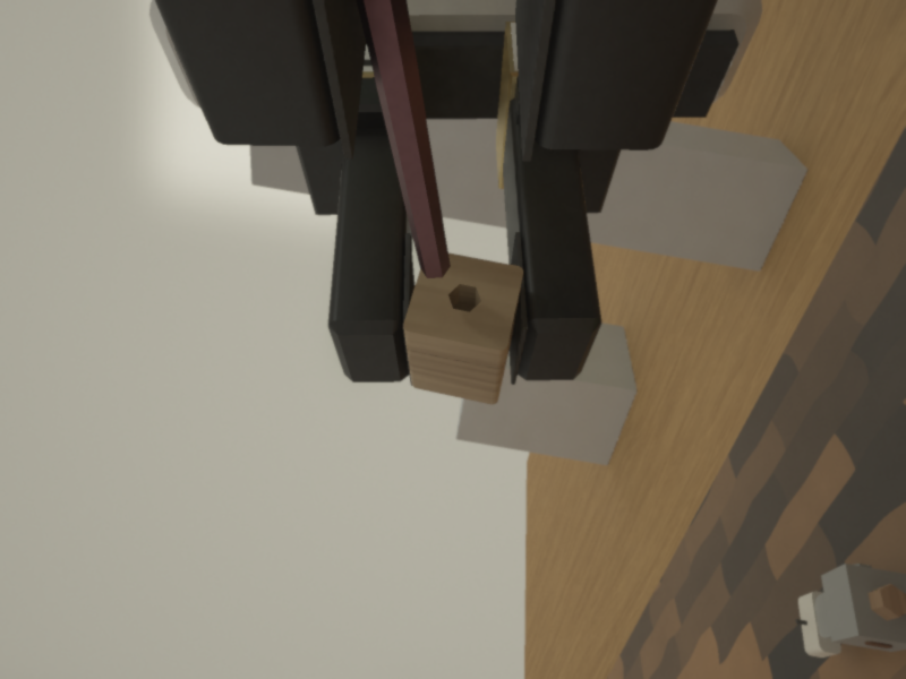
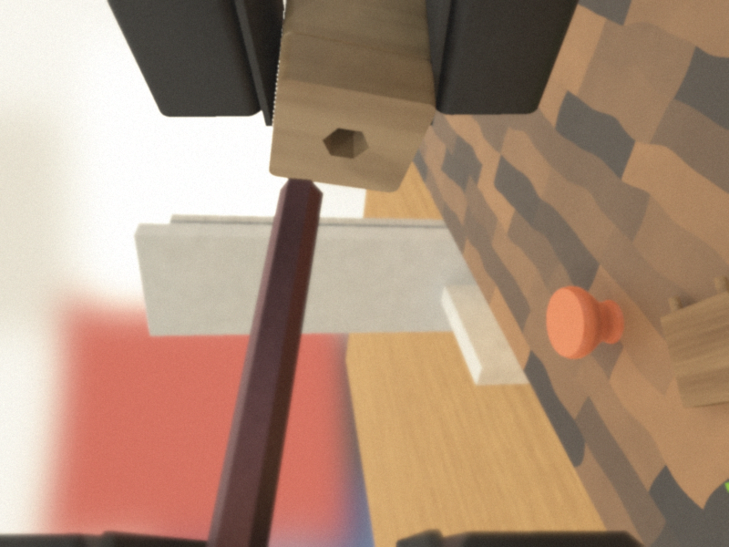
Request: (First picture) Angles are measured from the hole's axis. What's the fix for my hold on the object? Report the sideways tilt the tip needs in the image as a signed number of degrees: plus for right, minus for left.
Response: -5°
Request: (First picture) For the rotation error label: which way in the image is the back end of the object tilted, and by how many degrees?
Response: Left, 5°
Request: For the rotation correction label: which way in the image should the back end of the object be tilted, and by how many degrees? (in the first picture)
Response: Right, 5°
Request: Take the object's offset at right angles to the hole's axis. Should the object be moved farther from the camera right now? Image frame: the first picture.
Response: No
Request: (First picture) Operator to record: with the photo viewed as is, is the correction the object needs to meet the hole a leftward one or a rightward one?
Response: Rightward
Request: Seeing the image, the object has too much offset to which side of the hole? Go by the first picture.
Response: The left
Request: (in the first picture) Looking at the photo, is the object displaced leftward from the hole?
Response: Yes
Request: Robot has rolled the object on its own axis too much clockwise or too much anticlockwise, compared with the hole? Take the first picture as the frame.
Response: anticlockwise
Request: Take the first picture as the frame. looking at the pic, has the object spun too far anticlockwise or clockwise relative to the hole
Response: anticlockwise
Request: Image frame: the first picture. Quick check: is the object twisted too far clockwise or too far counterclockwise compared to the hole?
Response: counterclockwise
